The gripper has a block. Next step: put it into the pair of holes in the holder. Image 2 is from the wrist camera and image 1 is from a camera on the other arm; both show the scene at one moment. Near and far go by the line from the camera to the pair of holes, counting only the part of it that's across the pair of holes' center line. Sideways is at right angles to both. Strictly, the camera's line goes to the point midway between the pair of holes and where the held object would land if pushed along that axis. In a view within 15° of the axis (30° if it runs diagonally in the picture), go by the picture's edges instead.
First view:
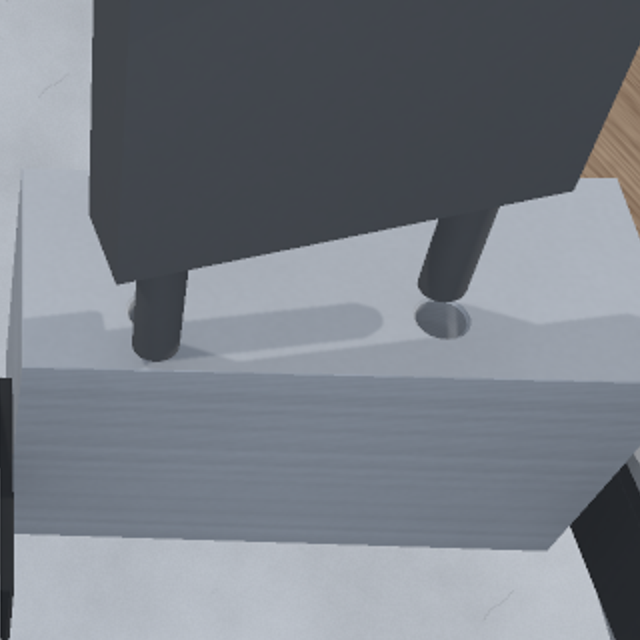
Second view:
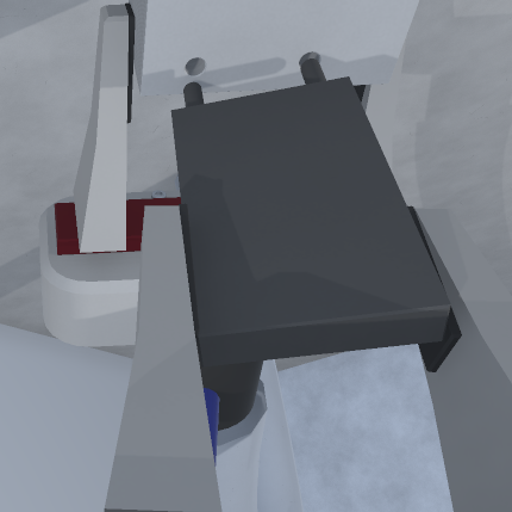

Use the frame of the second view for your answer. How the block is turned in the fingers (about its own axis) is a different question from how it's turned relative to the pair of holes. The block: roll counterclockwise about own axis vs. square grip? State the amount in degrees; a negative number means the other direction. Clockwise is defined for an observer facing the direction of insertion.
13
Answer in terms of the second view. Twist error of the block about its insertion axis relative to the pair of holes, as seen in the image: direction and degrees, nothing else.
counterclockwise 13°
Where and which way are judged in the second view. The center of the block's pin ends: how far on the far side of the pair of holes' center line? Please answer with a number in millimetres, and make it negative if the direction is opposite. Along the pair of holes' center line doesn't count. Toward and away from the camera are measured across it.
1.7
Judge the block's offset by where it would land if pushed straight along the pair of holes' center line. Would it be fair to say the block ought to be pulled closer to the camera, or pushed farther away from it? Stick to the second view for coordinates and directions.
pulled
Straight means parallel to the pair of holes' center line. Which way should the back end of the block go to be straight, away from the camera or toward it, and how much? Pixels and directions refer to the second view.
Away from the camera, 4 degrees.
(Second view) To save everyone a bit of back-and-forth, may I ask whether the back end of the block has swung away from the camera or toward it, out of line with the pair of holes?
Toward
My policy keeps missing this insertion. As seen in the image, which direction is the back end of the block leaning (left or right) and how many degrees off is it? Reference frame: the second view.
Left, 4 degrees
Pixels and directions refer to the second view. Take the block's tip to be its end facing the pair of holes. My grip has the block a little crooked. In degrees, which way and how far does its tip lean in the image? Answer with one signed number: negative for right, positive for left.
-4°
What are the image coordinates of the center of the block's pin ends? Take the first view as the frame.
[297, 319]
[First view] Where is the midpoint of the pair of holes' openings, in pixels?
[296, 314]
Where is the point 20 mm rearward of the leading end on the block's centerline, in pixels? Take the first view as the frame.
[337, 151]
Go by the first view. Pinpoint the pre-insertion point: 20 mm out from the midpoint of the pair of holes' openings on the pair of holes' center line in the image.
[358, 156]
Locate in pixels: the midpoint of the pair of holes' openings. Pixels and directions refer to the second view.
[252, 64]
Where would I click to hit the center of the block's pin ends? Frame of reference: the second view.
[249, 77]
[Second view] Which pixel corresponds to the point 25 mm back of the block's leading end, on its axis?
[265, 137]
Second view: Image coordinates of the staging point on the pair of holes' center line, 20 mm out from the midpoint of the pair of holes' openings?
[272, 113]
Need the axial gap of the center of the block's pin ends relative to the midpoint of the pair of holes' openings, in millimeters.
1.9
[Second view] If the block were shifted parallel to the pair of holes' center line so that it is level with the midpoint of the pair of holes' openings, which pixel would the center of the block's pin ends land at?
[248, 73]
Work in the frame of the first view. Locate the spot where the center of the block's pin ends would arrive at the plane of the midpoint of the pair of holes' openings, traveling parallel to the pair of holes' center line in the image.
[292, 332]
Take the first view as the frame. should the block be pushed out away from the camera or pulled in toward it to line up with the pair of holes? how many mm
pushed out away from the camera, 2.3 mm
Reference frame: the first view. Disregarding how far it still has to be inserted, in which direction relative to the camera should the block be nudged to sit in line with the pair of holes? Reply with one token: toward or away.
away
